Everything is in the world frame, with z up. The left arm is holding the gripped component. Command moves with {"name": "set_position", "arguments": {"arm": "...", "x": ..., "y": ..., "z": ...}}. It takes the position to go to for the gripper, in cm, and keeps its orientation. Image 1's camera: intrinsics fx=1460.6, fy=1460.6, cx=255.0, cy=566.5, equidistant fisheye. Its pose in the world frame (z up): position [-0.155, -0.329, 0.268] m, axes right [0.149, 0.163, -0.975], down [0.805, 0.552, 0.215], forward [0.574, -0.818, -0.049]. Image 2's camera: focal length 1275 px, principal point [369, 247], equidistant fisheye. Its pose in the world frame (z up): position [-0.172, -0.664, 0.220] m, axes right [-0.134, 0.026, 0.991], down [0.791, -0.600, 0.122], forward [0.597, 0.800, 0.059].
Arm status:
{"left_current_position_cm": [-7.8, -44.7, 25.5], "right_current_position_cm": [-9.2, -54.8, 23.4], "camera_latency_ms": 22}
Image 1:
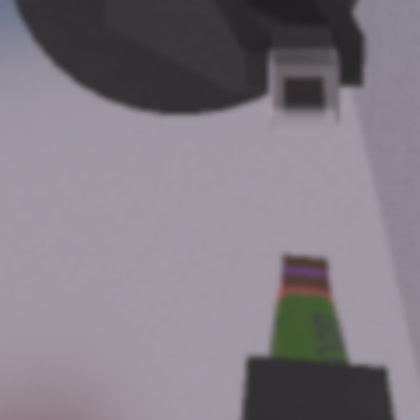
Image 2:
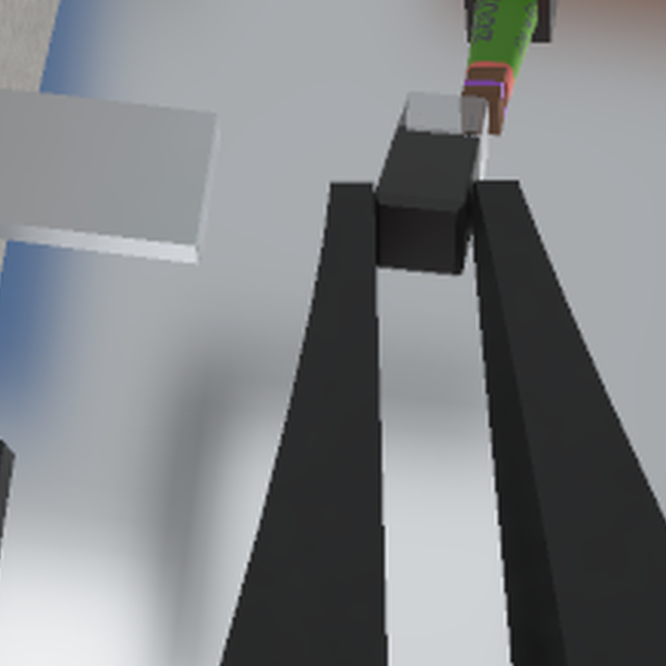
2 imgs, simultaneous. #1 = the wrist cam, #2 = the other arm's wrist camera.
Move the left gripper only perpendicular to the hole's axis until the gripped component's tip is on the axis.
{"name": "set_position", "arguments": {"arm": "left", "x": -9.3, "y": -44.6, "z": 25.2}}
